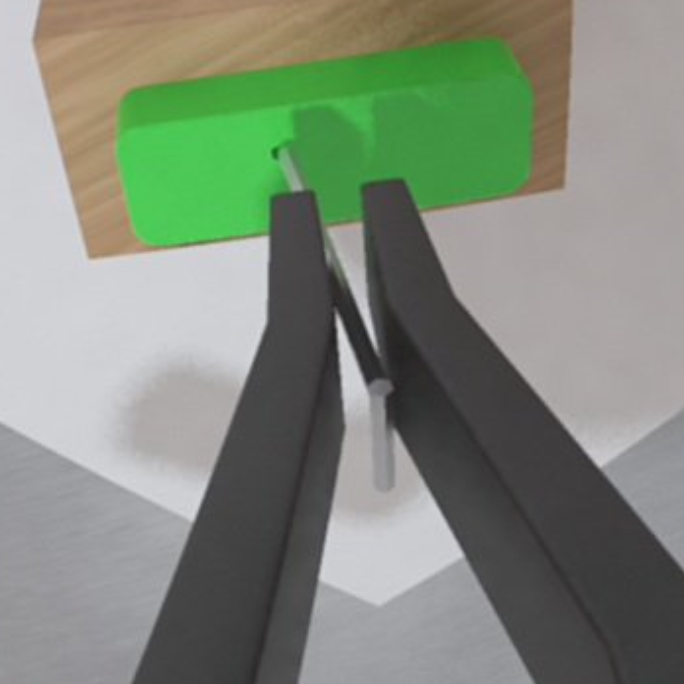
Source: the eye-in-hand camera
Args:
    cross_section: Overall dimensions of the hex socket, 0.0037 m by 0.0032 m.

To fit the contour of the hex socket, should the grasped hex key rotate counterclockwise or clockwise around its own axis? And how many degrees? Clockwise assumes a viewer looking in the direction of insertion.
Can't tell exactly from this view: somewhere between 7 deg clockwise and 23 deg counterclockwise. A closer look or another angle would help.
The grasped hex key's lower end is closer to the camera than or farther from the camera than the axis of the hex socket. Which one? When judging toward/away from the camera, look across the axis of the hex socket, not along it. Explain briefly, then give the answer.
Tip at (286, 153), hex socket at (280, 152)
Gap along the axis ≈ 3.0 mm
Pushed straight in, it lands at (284, 143)
Its miss has a component of 8.7 px closer to the camera
Scale that way ≈ 4.79 px/mm
Offset = 8.7 / 4.79 = 1.8 mm
Final answer: Closer
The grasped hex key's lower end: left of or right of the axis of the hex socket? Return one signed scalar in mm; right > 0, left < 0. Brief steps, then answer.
Tip at (286, 153), hex socket at (280, 152)
Gap along the axis ≈ 3.0 mm
Pushed straight in, it lands at (284, 143)
Its miss has a component of 4.9 px right
Scale that way ≈ 5.84 px/mm
Offset = 4.9 / 5.84 = 0.8 mm
Final answer: 0.8
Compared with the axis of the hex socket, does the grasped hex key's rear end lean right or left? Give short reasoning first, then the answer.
Tip at (286, 153)
50 mm back along its center line: (368, 362)
If it were straight, that would be at (325, 367)
The difference has a component of 42.7 px right
At about 7.6 px/mm, that's 42.7 / 7.6 = 5.6 mm
Its rear end leans asin(5.6 / 50) = 6° that way, so its tip points left
Final answer: Right
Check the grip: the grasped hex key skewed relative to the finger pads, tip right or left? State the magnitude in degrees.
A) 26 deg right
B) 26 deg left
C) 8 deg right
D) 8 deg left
D
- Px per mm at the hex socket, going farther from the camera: 4.8
